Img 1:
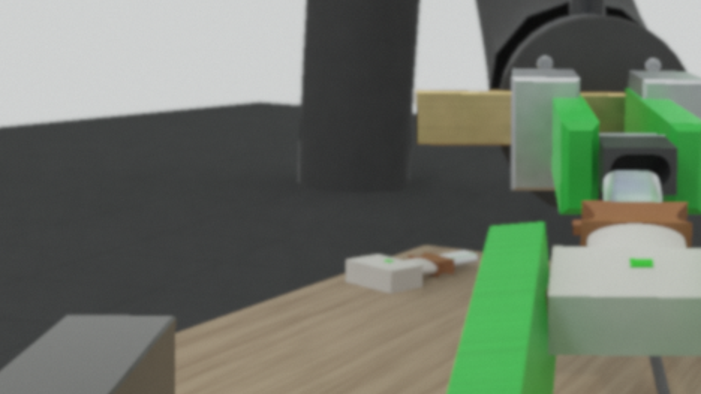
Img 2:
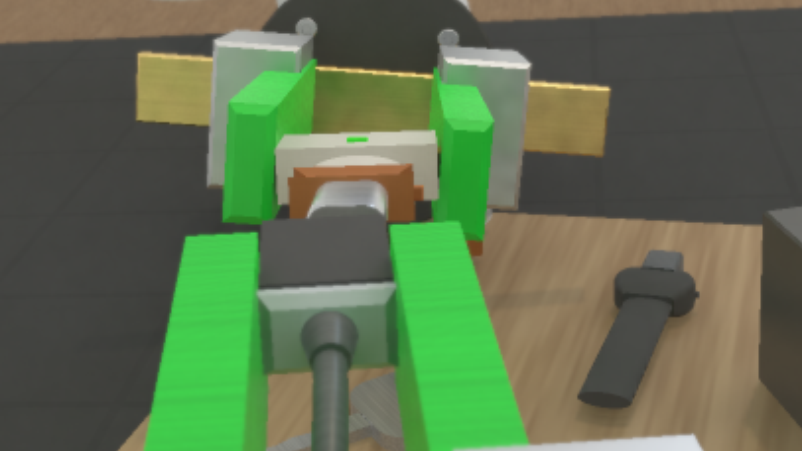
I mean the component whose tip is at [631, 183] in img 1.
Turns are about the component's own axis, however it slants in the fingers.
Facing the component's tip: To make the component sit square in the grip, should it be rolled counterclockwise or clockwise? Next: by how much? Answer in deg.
Clockwise, 6.2 degrees

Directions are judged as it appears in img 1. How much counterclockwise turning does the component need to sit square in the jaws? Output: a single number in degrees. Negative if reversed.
6.2

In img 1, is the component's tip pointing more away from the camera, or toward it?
Away
